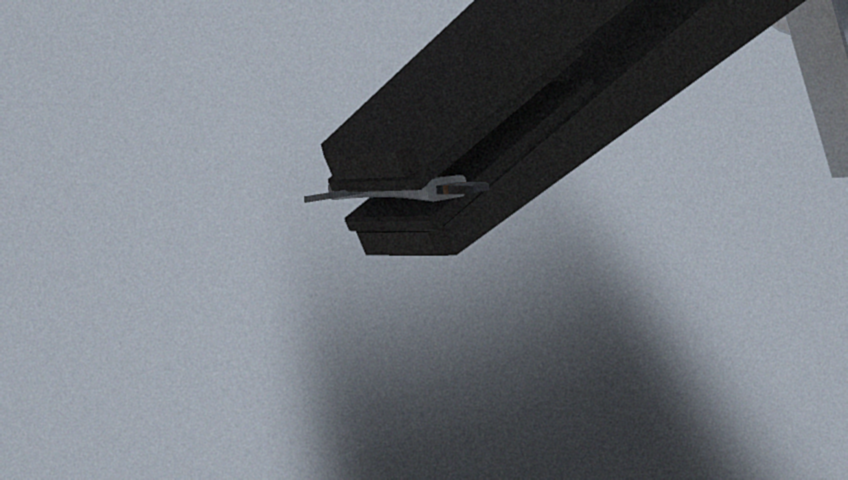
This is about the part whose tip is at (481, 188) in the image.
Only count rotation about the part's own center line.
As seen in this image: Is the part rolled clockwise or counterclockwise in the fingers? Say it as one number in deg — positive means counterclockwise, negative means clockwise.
-23
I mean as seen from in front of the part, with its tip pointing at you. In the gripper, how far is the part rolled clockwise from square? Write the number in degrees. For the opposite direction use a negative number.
23
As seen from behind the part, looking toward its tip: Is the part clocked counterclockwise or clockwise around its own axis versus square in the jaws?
counterclockwise
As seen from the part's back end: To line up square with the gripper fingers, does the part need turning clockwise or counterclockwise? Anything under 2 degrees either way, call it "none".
clockwise
